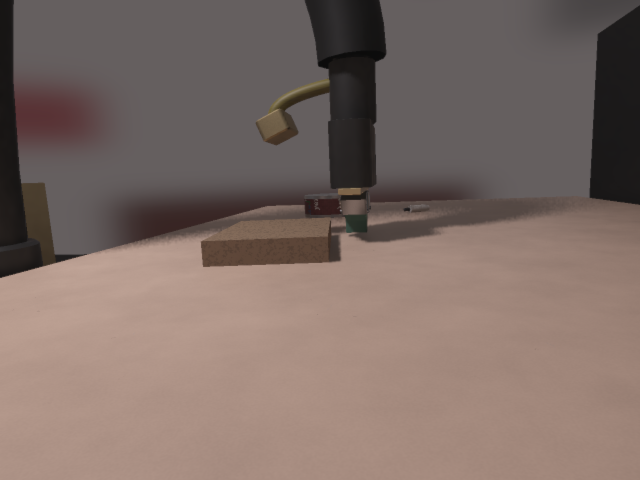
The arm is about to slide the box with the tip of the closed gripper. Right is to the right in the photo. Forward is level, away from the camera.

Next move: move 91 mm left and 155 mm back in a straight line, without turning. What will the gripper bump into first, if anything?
The box
